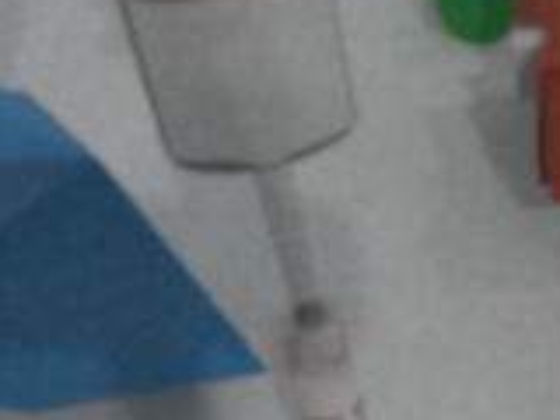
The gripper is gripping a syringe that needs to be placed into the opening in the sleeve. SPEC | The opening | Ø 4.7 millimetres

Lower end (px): (310, 321)
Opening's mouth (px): (308, 314)
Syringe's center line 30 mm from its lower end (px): (246, 70)
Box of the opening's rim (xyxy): [289, 301, 327, 326]
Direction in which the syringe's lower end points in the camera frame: [0.13, 0.78, 0.61]
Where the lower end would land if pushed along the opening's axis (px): (310, 324)
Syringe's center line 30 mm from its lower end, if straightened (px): (254, 84)
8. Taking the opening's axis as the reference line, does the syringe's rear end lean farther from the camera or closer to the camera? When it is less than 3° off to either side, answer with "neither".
Farther
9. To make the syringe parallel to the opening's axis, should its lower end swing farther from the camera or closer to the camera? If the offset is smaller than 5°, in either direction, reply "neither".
Farther
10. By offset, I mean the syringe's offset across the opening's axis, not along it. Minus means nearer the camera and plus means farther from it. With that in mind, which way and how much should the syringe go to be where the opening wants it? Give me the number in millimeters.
+2 mm
